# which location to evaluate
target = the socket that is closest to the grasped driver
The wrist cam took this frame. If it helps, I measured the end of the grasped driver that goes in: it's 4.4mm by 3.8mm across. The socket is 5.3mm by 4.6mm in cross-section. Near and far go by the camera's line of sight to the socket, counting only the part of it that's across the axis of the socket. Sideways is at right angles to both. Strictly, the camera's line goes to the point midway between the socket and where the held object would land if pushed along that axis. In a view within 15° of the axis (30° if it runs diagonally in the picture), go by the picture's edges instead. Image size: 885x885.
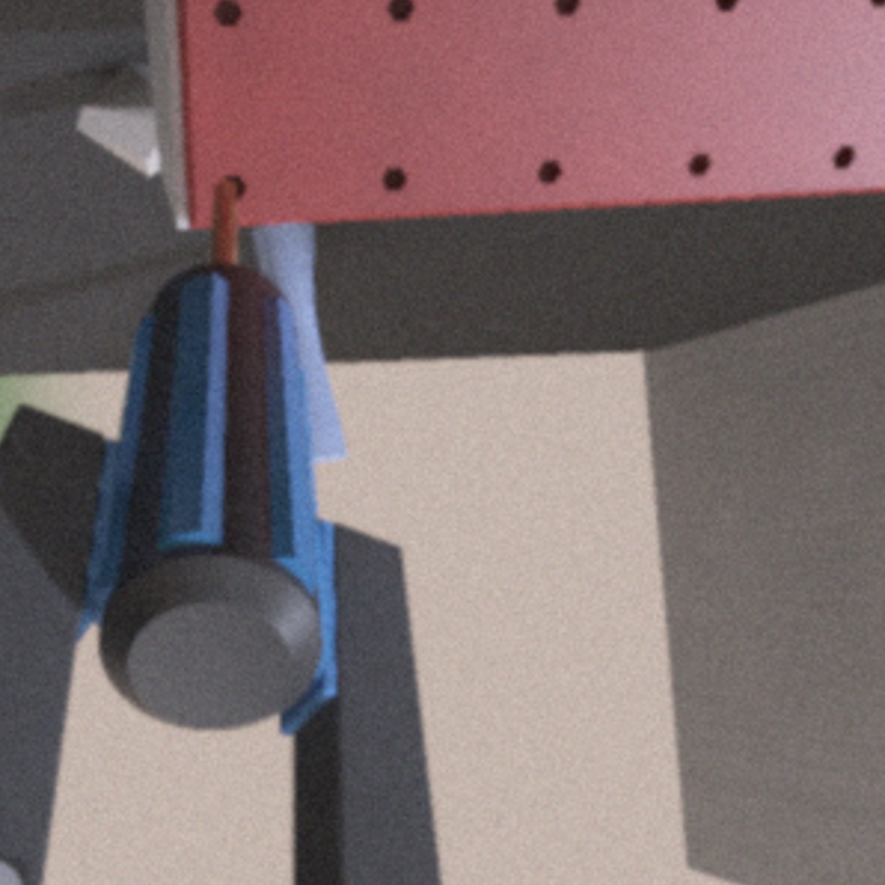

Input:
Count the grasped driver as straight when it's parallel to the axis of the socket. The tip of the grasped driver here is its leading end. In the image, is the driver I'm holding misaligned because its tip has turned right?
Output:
Yes
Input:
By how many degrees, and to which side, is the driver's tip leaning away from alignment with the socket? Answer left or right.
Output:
8.2 degrees, right
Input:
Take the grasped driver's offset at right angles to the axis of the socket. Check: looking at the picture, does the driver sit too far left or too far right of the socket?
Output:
Too far left
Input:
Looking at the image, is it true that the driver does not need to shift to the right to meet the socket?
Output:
No
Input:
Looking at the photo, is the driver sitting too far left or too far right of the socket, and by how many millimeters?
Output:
Too far left, 1.4 mm
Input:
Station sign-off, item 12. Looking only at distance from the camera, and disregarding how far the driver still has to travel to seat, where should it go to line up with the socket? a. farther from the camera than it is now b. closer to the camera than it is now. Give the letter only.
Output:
a
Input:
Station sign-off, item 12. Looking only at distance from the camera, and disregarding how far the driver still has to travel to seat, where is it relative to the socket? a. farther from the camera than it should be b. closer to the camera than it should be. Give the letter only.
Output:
b
